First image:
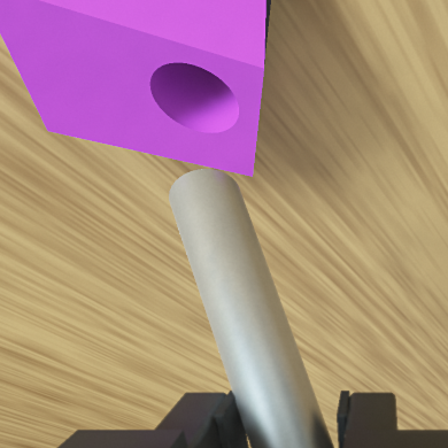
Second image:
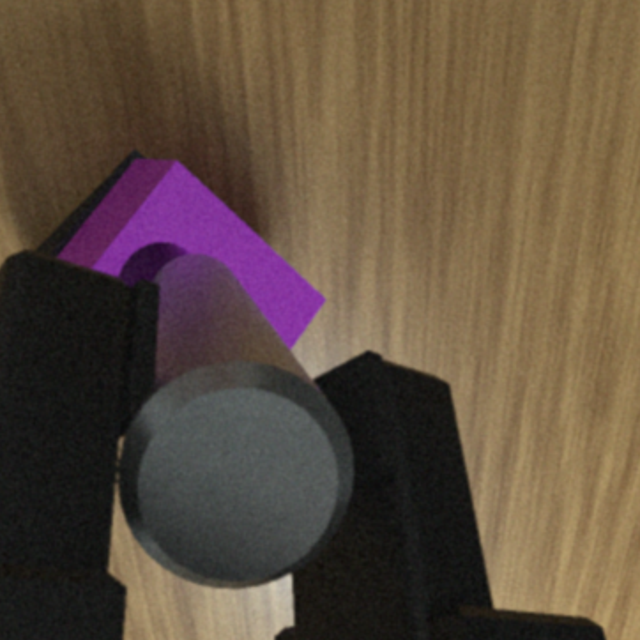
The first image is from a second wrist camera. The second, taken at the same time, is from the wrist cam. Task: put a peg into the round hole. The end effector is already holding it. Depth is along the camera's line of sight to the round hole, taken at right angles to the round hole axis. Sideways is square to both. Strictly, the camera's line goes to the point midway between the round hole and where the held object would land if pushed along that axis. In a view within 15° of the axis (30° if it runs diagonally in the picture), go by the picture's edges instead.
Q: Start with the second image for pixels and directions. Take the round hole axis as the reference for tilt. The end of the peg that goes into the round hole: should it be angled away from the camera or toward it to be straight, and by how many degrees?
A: Toward the camera, 20.0°
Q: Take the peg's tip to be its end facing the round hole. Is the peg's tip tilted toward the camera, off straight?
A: No.
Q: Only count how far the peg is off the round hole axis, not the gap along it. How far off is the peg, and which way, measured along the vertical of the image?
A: 1.6 mm toward the top
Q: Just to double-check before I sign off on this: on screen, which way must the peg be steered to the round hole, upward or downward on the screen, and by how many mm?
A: Downward, 1.6 mm
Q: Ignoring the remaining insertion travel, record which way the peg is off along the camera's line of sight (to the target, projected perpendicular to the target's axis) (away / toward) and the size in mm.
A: Toward, 3.0 mm
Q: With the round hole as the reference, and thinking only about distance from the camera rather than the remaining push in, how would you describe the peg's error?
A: Closer to the camera than the target
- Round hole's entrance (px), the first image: (196, 100)
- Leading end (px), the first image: (204, 192)
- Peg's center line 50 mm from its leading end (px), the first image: (255, 339)
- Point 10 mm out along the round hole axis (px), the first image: (194, 131)
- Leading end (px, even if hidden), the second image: (195, 297)
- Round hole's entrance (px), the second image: (160, 287)
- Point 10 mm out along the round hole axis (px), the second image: (174, 294)
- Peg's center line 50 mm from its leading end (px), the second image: (207, 348)
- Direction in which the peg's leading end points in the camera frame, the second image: [-0.07, -0.10, 0.99]
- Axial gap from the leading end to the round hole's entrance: 2.81 cm
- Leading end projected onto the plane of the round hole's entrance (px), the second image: (154, 277)
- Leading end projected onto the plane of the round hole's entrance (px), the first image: (207, 106)
